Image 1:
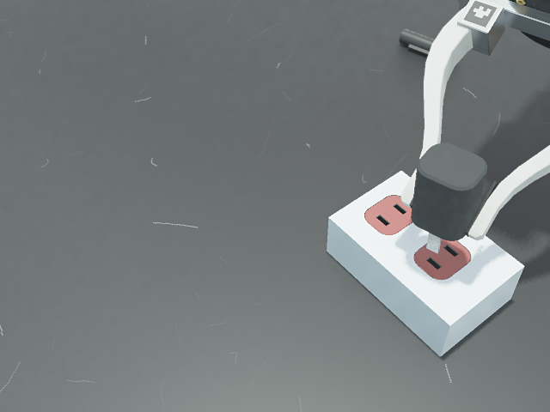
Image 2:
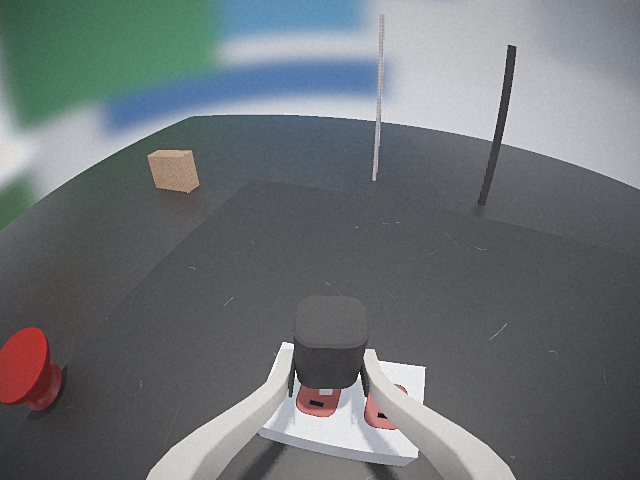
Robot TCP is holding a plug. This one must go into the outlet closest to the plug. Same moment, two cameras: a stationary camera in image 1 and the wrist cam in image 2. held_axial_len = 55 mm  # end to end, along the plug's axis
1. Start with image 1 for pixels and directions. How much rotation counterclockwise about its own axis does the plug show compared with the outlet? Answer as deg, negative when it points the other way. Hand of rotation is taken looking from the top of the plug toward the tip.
+14

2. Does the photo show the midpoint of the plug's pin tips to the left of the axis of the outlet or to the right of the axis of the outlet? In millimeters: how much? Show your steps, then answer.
Tip at [438, 242], outlet at [442, 256]
Gap along the axis ≈ 11.0 mm
Pushed straight in, it lands at [435, 255]
Its miss has a component of 7.1 px left
Scale that way ≈ 2.01 px/mm
Offset = 7.1 / 2.01 = 3.5 mm
Final answer: 3.5 mm left

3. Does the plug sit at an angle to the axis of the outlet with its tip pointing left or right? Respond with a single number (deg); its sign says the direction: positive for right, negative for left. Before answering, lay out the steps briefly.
Tip at [438, 242]
50 mm back along its center line: [451, 172]
If it were straight, that would be at [456, 173]
The difference has a component of 5.4 px left
At about 2.29 px/mm, that's 5.4 / 2.29 = 2.4 mm
Its top leans asin(2.4 / 50) = 3° that way, so its tip points right
Final answer: +3
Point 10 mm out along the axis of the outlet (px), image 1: [445, 244]
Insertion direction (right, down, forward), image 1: [0.01, 0.66, 0.75]
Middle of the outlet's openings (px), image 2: [319, 393]
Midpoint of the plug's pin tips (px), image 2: [325, 382]
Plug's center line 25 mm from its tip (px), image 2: [327, 359]
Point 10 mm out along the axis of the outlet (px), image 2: [319, 385]
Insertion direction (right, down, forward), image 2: [0.02, 0.79, 0.61]
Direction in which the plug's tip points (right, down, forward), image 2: [-0.03, 0.81, 0.59]
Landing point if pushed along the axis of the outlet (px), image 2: [325, 390]
